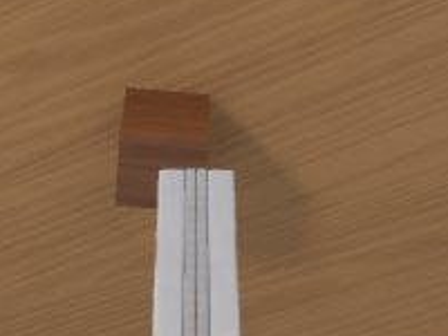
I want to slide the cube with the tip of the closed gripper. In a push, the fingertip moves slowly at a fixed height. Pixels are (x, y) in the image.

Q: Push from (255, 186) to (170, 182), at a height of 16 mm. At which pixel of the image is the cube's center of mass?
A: (162, 148)

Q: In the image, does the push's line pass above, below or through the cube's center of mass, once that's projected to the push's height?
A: Below it

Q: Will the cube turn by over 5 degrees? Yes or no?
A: Yes
